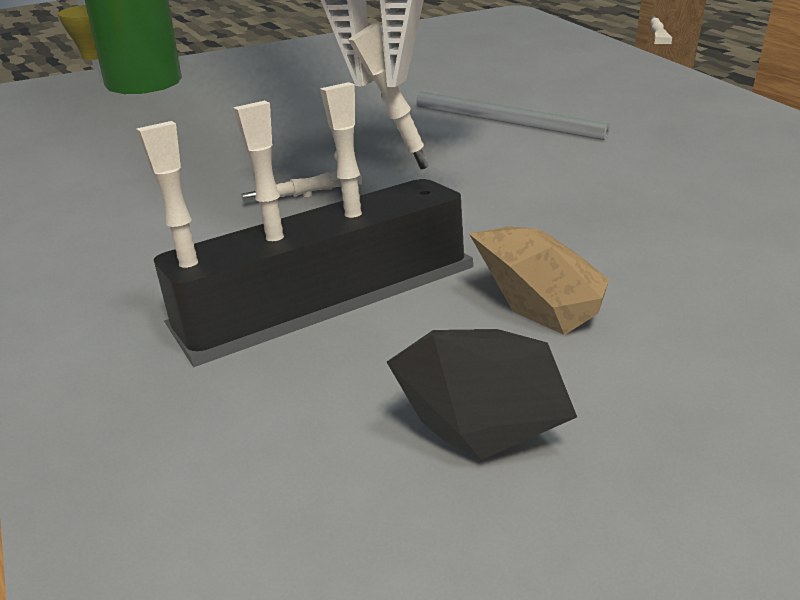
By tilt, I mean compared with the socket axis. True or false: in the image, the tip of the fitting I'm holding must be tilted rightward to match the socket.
False
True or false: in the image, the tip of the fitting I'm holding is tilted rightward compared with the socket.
True
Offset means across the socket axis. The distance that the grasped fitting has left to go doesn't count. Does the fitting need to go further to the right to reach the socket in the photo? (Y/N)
N
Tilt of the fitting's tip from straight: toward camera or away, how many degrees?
Away, 9°
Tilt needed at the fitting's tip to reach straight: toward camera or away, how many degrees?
Toward, 9°
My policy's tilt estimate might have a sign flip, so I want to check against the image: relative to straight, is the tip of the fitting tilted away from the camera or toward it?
The tip is tilted away from the camera.
